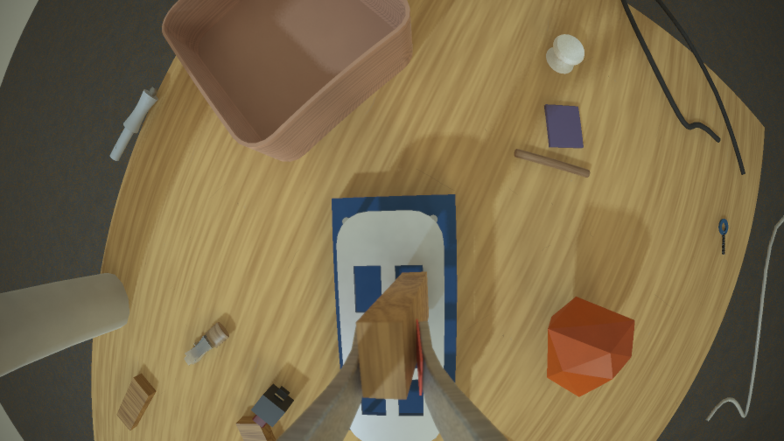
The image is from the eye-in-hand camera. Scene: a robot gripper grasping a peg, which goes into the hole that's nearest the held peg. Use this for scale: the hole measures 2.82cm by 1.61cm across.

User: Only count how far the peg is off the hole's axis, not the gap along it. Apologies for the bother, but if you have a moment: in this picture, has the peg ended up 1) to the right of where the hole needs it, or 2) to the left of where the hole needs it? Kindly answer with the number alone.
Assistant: 1
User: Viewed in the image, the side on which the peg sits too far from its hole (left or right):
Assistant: Right
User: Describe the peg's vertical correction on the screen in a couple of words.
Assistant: Move it up
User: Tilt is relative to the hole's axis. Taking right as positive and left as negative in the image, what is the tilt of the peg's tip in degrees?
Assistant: 5°
